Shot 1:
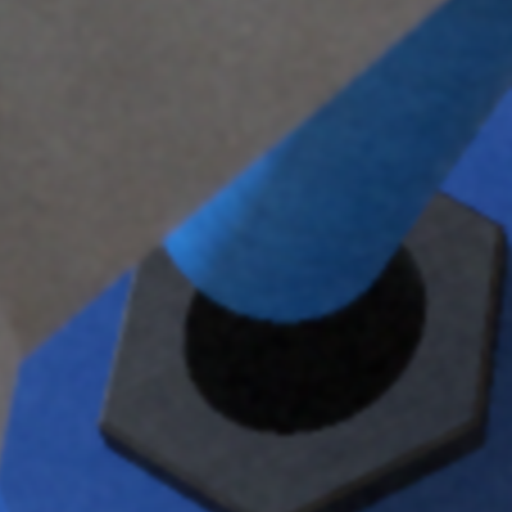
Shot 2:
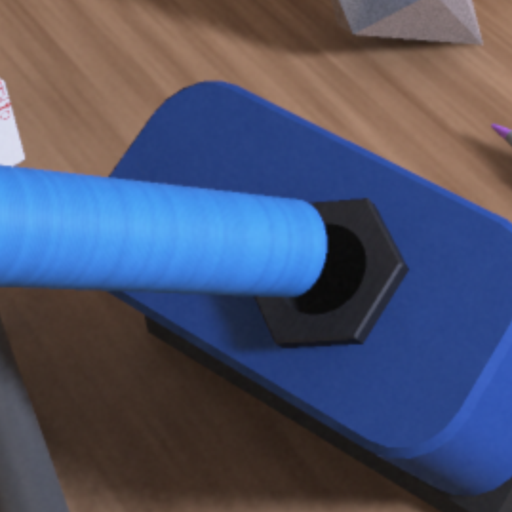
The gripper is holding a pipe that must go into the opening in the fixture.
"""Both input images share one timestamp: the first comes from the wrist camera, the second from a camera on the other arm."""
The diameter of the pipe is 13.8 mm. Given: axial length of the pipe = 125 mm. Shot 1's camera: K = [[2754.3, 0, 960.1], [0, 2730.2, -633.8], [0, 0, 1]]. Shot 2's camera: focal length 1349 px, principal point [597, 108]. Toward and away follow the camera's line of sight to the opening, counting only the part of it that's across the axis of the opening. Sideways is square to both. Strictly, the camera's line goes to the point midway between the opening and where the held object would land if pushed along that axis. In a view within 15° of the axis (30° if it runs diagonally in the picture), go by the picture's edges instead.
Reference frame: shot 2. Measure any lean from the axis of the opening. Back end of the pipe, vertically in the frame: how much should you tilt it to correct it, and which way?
24°, up

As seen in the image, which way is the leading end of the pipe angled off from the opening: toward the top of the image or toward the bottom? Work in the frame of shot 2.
top

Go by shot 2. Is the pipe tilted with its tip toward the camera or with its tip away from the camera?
It's tilted 10° with its tip toward the camera.
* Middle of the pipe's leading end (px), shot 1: [278, 204]
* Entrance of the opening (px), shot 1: [305, 319]
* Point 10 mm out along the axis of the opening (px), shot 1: [278, 233]
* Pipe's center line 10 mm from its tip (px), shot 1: [333, 117]
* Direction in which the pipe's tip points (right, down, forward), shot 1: [-0.45, 0.66, 0.60]
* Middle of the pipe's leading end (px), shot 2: [291, 248]
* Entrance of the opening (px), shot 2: [321, 268]
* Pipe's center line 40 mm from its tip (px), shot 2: [36, 228]
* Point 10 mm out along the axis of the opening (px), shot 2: [293, 246]
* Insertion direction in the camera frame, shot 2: [0.21, 0.42, 0.88]
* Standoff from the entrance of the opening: 11.5 mm
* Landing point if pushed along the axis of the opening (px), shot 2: [323, 273]
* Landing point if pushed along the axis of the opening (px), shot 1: [309, 304]

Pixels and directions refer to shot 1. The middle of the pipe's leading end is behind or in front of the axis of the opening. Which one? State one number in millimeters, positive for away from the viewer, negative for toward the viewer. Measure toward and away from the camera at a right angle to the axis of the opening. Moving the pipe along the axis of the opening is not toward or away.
0.9

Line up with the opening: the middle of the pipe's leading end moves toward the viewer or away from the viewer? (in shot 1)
Toward
